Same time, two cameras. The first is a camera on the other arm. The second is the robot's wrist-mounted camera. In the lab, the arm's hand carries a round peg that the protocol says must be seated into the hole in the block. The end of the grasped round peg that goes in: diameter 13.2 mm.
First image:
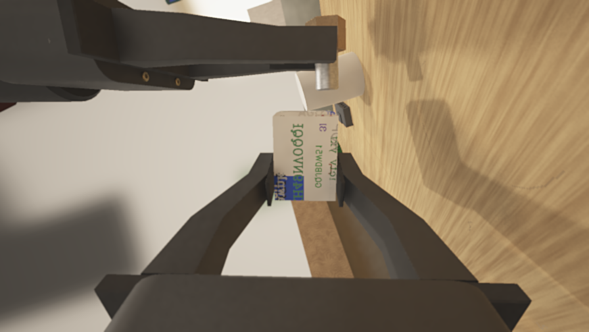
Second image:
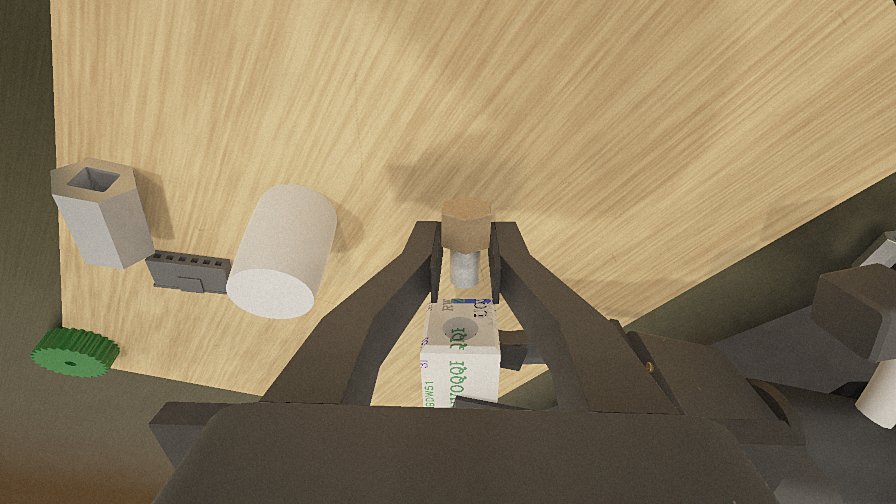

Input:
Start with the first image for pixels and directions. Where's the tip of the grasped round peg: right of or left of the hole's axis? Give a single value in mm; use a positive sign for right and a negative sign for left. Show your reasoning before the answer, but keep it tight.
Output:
Tip at [327, 90], hole at [296, 111]
Gap along the axis ≈ 12.0 mm
Pushed straight in, it lands at [326, 111]
Its miss has a component of 30.1 px right
Scale that way ≈ 1.66 px/mm
Offset = 30.1 / 1.66 = 18.1 mm
=> +18.1

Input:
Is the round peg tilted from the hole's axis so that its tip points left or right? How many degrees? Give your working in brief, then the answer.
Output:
Tip at [327, 90]
30 mm back along its center line: [325, 33]
If it were straight, that would be at [328, 33]
The difference has a component of 3.1 px left
At about 1.81 px/mm, that's 3.1 / 1.81 = 1.7 mm
Its back end leans asin(1.7 / 30) = 3° that way, so its tip points right
=> 3° right

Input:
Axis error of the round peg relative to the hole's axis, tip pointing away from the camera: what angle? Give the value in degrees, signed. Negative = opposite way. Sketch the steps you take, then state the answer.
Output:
Tip at [327, 90]
30 mm back along its center line: [325, 33]
If it were straight, that would be at [328, 33]
The difference has a component of 0.3 px towards the camera
At about 0.5 px/mm, that's 0.3 / 0.5 = 0.6 mm
Its back end leans asin(0.6 / 30) = 1° that way, so its tip points away from the camera
=> +1
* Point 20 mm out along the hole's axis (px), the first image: [296, 76]
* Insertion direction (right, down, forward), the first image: [0.01, 0.97, 0.25]
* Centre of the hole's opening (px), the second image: [460, 328]
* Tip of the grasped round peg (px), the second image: [464, 280]
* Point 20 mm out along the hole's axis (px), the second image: [460, 289]
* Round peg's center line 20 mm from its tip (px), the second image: [465, 242]
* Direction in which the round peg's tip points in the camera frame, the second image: [0.00, 0.85, 0.53]
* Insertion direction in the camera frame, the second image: [0.01, 0.88, 0.48]
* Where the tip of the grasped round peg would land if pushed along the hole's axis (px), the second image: [464, 302]

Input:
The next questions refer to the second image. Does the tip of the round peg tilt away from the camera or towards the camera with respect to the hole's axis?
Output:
Away
